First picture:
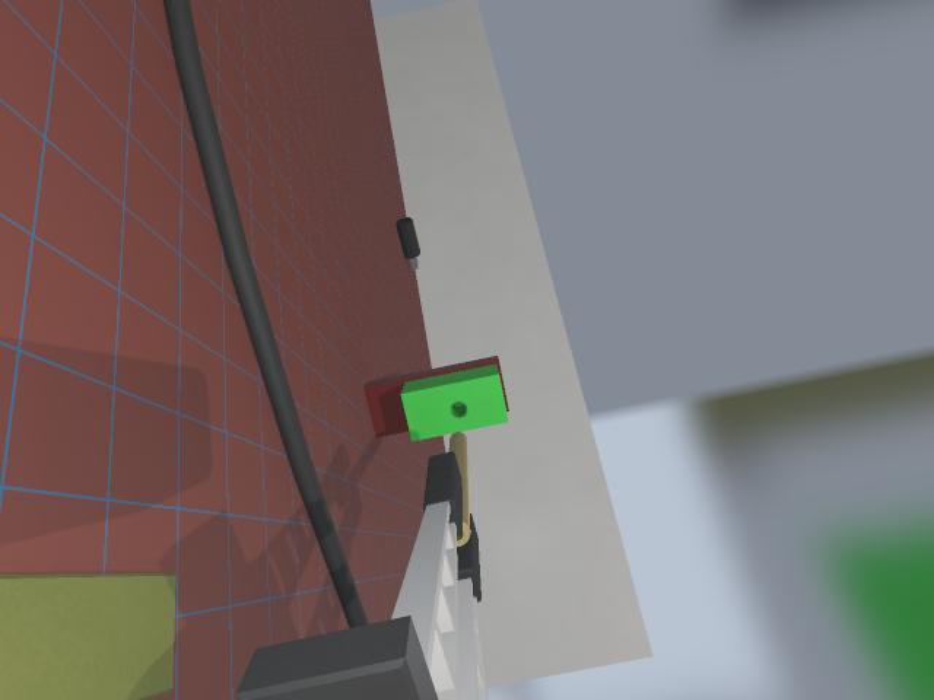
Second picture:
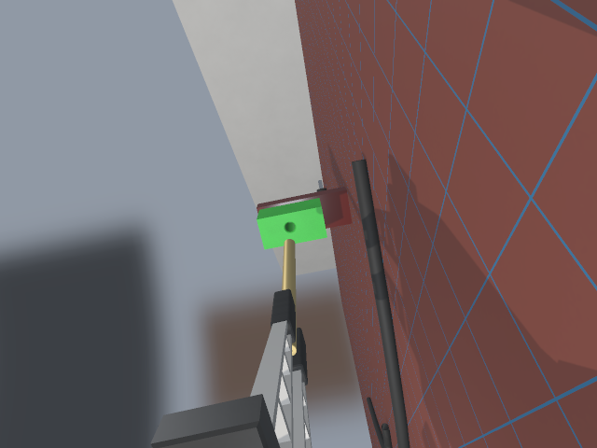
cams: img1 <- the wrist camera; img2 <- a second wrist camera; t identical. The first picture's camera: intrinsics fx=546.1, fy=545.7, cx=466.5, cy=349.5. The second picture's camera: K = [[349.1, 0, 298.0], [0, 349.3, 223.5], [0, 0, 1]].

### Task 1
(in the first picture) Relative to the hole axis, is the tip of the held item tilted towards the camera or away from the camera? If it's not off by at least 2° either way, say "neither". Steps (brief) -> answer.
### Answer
Tip at [458, 440]
20 mm back along its center line: [458, 454]
If it were straight, that would be at [458, 458]
The difference has a component of 4.3 px towards the camera
At about 2.52 px/mm, that's 4.3 / 2.52 = 1.7 mm
Its rear end leans asin(1.7 / 20) = 5° that way, so its tip points away from the camera
So: Away
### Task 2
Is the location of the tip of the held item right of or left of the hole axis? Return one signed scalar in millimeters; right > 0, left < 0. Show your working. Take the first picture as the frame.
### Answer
Tip at [458, 440], hole at [458, 410]
Gap along the axis ≈ 34.8 mm
Pushed straight in, it lands at [458, 414]
Its miss has a component of 0.2 px right
Scale that way ≈ 2.11 px/mm
Offset = 0.2 / 2.11 = 0.1 mm
So: 0.1
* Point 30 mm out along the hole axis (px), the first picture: [458, 431]
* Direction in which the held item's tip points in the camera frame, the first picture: [-0.01, -0.10, 0.99]
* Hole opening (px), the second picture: [290, 227]
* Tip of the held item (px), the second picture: [289, 243]
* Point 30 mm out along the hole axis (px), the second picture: [289, 243]
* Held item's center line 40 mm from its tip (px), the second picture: [289, 280]
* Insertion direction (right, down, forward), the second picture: [-0.01, -0.35, 0.94]
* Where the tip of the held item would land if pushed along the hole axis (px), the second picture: [290, 224]
